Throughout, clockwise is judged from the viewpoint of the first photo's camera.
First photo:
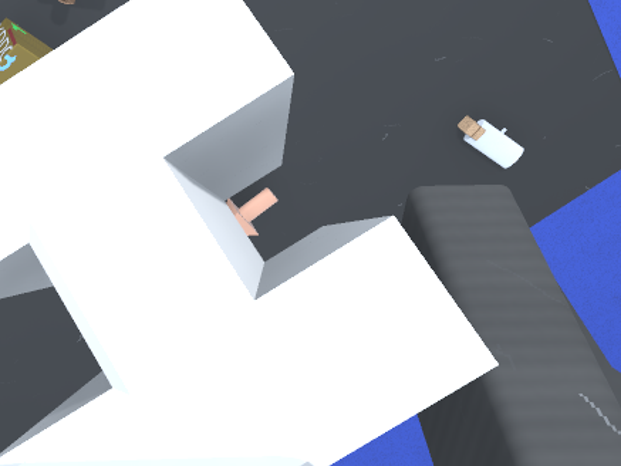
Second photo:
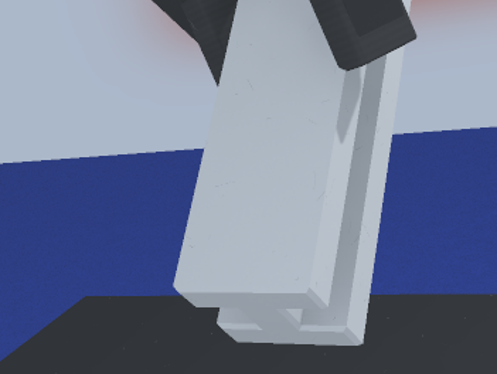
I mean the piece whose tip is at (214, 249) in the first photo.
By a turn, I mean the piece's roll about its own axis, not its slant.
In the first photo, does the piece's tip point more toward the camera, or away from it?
away
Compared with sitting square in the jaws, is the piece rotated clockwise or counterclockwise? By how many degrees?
30° counterclockwise
